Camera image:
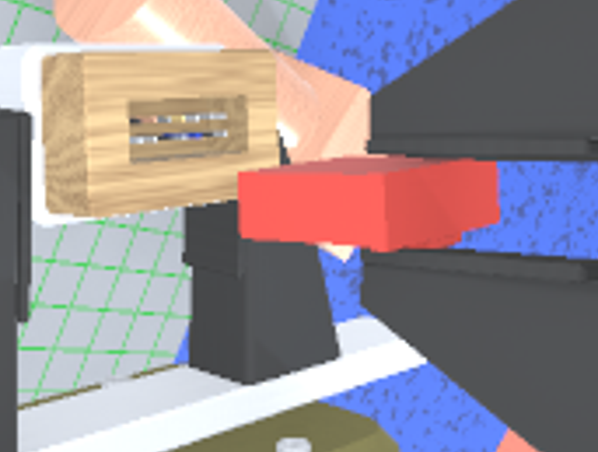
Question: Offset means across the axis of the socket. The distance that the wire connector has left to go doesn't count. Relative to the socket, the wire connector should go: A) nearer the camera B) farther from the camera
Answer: B

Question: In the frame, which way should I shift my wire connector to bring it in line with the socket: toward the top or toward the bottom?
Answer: top

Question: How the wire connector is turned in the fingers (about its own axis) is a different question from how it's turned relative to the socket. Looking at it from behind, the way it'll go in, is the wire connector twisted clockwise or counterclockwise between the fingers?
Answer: counterclockwise

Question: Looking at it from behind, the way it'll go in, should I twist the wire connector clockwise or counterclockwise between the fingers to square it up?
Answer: clockwise

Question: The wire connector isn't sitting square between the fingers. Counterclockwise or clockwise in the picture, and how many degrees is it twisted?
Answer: Counterclockwise, 9°
